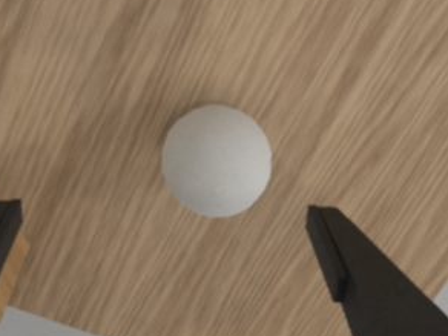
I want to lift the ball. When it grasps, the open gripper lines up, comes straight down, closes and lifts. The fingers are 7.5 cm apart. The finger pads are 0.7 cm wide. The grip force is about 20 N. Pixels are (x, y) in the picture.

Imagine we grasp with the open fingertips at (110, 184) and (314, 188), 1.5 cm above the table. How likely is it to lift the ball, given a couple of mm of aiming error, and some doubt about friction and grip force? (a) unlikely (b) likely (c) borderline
c
